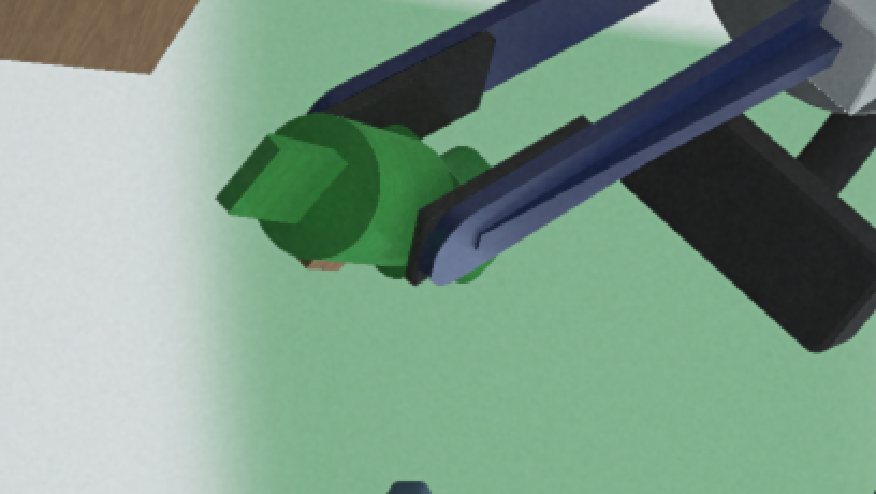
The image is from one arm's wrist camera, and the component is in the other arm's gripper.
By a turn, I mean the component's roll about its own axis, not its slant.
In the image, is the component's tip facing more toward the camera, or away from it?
toward

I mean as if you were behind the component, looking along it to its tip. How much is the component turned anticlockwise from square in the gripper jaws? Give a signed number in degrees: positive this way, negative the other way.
6
